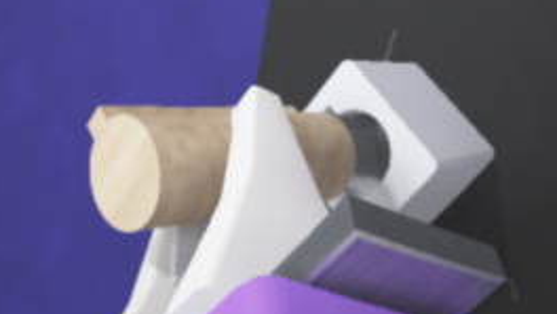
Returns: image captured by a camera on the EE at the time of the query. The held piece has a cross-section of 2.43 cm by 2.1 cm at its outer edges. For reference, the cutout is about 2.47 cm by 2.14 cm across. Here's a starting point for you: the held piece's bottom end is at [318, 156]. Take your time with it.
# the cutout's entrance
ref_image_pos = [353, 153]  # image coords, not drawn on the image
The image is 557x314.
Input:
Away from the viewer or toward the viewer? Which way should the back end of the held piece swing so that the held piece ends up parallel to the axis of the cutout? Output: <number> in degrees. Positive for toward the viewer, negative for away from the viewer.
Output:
1
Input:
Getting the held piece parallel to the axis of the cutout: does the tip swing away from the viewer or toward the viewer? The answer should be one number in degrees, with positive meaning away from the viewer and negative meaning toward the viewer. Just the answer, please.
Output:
1
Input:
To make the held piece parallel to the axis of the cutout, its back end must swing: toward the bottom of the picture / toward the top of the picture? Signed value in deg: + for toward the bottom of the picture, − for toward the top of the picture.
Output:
0
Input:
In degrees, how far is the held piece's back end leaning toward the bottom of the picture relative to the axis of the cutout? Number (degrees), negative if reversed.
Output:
0
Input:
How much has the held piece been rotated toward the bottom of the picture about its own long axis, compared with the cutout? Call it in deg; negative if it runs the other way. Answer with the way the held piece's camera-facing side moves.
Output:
0
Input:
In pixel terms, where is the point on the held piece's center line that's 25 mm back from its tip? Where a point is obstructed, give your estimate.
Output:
[240, 164]
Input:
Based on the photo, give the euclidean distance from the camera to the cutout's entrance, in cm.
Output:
17.3 cm
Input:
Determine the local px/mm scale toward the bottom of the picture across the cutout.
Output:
4.0
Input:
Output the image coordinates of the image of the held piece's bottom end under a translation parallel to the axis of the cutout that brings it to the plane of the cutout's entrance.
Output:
[353, 152]
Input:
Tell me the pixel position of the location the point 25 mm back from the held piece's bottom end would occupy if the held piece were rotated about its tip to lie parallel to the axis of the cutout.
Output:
[241, 164]
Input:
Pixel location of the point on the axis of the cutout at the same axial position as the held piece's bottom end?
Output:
[317, 157]
